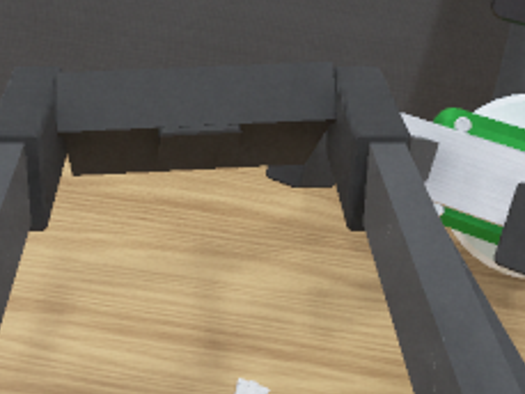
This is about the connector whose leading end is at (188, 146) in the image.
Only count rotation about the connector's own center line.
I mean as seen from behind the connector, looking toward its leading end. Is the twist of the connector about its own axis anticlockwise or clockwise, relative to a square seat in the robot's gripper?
anticlockwise
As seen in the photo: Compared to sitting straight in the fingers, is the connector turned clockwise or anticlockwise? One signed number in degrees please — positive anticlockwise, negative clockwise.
4.1
